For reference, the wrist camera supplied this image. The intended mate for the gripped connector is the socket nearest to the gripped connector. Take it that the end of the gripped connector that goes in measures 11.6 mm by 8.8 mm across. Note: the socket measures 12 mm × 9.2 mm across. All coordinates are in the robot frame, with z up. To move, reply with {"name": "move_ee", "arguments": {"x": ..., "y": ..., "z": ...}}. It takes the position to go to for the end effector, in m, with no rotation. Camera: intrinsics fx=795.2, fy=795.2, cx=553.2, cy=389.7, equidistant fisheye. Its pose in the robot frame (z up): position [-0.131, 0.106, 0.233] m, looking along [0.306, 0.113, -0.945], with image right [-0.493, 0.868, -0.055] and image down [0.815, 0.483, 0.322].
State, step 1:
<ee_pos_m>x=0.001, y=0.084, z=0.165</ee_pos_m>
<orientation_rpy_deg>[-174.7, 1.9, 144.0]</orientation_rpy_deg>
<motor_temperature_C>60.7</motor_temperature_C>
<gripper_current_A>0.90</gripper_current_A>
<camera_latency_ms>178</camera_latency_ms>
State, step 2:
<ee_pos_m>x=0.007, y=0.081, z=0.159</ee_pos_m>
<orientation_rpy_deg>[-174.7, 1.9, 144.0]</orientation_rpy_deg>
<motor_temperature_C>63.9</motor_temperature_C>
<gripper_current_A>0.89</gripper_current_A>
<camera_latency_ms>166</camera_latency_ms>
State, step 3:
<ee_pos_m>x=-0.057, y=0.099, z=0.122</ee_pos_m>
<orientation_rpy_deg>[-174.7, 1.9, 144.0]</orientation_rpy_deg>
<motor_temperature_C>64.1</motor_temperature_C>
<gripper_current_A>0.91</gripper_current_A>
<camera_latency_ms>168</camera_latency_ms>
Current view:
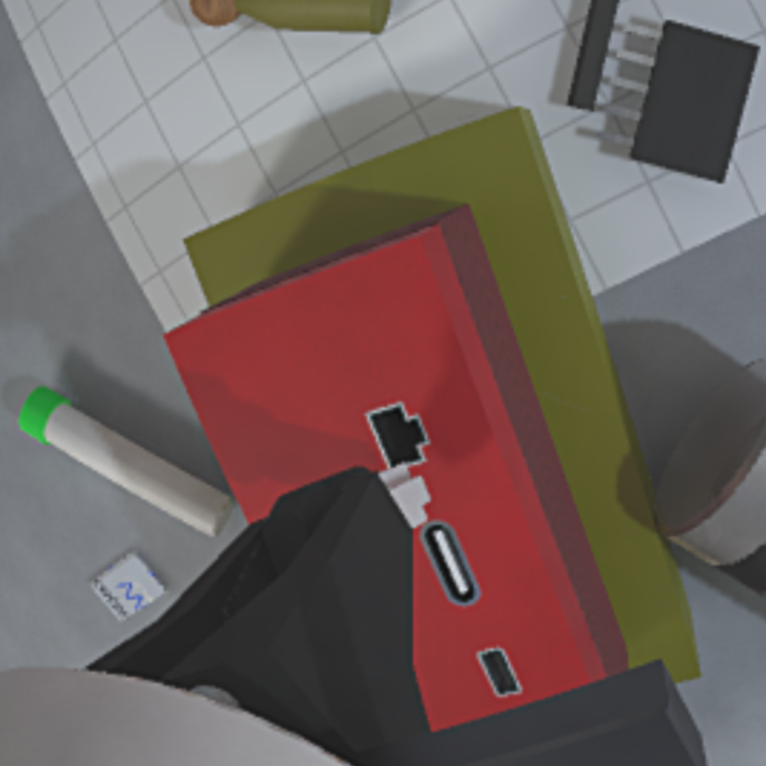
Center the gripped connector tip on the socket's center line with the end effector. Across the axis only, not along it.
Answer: {"name": "move_ee", "arguments": {"x": -0.063, "y": 0.092, "z": 0.122}}
